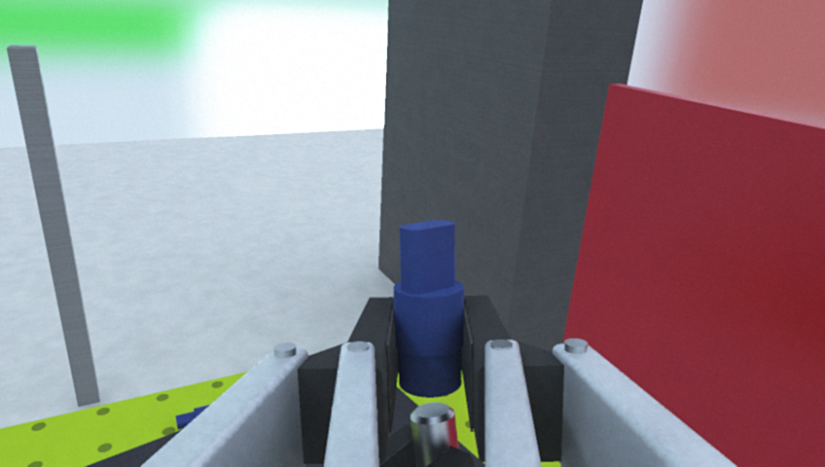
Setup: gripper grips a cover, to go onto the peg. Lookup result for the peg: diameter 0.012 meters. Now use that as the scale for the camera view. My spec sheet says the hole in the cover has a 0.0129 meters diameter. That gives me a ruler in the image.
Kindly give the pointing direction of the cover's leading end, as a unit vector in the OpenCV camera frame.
[0.02, 0.98, 0.20]
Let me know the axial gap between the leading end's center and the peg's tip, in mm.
6.7
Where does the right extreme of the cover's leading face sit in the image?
(461, 382)
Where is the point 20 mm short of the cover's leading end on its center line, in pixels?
(428, 312)
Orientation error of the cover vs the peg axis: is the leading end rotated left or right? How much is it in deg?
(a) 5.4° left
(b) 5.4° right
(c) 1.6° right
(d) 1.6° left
a
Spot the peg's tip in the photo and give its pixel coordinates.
(431, 409)
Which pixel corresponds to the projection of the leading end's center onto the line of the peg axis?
(429, 386)
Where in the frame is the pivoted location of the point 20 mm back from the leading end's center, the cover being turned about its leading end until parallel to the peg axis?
(421, 311)
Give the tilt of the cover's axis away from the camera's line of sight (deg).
63.9
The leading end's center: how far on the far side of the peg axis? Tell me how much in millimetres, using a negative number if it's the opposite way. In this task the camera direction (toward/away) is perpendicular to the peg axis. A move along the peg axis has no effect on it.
1.8
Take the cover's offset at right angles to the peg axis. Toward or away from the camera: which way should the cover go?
Toward the camera
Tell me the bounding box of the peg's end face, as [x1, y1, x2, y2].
[414, 402, 449, 417]
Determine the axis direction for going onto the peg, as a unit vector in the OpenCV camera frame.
[0.12, 0.99, 0.12]
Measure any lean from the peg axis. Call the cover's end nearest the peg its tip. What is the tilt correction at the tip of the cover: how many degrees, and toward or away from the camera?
4.9° toward the camera
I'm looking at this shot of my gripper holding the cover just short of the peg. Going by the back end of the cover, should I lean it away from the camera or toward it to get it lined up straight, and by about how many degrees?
Away from the camera, 4.9°
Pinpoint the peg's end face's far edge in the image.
(431, 402)
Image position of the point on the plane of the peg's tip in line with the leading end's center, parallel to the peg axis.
(433, 406)
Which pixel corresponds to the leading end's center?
(430, 383)
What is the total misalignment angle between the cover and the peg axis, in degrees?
7.3
